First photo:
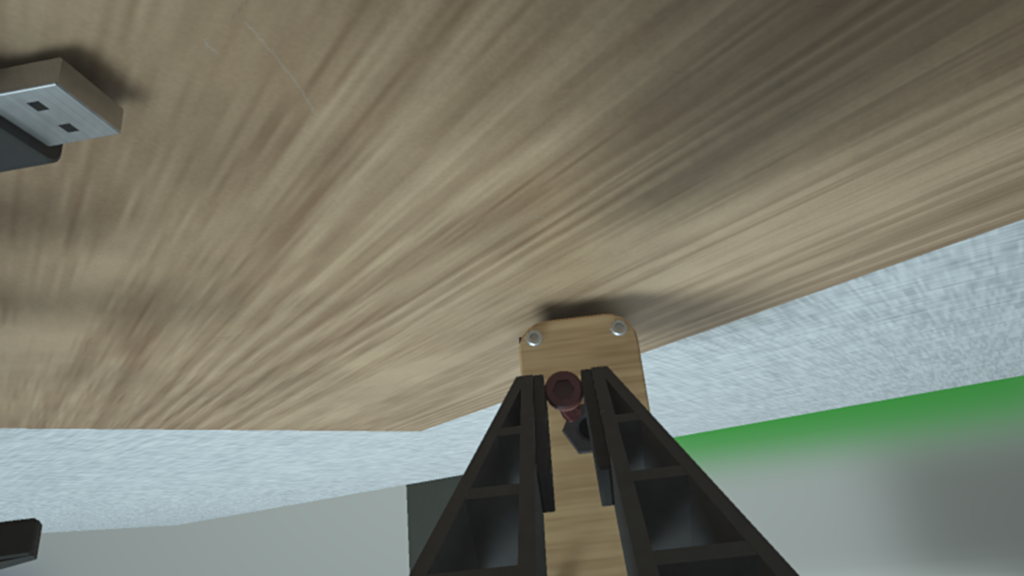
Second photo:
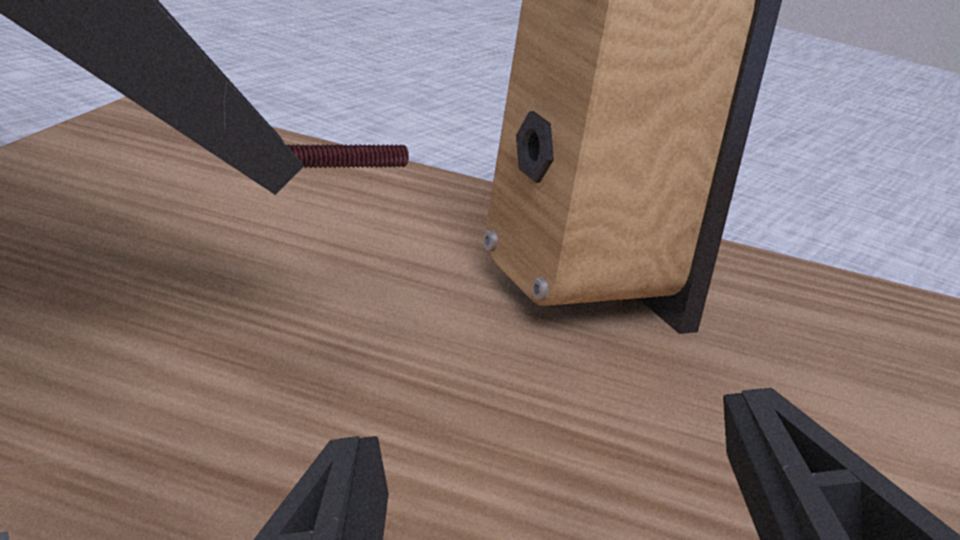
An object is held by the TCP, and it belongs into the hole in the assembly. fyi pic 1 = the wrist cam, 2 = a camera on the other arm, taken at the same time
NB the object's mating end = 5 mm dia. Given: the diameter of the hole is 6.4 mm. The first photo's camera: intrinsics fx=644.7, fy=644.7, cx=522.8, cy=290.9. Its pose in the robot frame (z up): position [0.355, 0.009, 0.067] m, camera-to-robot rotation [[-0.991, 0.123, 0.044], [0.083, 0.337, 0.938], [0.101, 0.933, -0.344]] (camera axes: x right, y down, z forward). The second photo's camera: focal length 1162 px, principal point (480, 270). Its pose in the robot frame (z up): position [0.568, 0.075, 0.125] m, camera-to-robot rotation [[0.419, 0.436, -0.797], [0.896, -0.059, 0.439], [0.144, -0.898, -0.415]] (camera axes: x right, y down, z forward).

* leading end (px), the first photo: (571, 412)
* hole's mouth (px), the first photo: (589, 427)
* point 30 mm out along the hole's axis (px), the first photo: (591, 410)
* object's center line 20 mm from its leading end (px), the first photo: (567, 400)
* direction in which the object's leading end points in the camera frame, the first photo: [0.12, 0.31, 0.94]
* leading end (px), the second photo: (404, 155)
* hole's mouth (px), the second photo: (530, 146)
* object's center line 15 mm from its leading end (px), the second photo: (338, 156)
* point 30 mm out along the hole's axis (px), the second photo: (409, 148)
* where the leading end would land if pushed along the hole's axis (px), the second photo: (541, 153)
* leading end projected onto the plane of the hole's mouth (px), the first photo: (572, 430)
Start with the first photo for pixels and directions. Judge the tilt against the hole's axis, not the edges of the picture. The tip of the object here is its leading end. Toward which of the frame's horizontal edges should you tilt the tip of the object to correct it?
Toward the bottom edge
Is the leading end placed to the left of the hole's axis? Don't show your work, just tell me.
yes
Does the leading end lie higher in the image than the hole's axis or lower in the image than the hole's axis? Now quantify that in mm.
0.8 mm lower
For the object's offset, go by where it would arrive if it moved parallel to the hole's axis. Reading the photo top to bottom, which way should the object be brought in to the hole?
Toward the top
